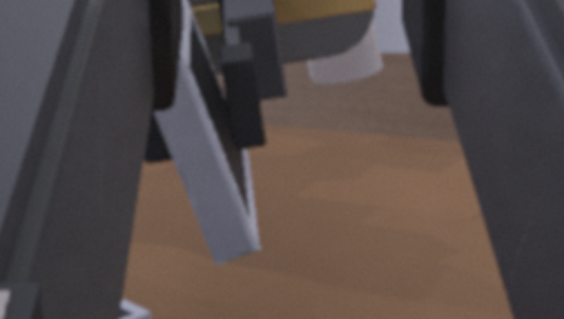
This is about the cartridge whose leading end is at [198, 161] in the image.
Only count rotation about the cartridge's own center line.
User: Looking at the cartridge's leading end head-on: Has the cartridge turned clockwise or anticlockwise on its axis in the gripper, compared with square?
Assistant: anticlockwise
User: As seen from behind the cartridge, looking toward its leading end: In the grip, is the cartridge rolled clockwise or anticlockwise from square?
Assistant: clockwise
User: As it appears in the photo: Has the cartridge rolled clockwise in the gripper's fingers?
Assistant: no
